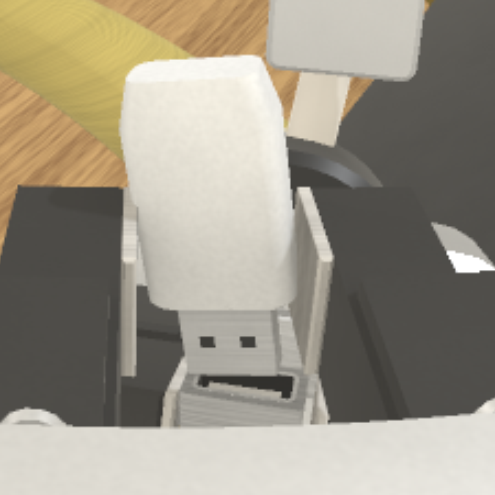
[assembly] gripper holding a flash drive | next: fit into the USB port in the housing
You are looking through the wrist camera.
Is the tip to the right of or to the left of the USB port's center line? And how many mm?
1.6 mm left
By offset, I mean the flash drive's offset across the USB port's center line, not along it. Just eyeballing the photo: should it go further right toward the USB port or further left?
It should go further right.
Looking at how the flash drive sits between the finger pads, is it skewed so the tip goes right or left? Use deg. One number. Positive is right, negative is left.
10
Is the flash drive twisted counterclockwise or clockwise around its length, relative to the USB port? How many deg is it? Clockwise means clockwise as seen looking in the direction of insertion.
0°
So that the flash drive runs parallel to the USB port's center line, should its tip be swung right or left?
left
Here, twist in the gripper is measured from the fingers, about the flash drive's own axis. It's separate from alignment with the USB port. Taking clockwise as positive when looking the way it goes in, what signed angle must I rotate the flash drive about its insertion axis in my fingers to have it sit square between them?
-15°
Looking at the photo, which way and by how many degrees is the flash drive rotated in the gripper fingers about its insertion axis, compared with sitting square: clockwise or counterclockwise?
clockwise, 15°
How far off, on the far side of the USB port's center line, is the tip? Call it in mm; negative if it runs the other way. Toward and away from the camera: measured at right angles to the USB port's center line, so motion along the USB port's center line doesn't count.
1.2
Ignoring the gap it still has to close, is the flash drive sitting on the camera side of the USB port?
No
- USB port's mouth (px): [246, 381]
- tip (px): [235, 366]
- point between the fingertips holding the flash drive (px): [214, 243]
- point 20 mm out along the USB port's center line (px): [257, 255]
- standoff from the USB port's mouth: 1.5 mm
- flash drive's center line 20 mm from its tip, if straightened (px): [245, 239]
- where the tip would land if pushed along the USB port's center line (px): [234, 374]
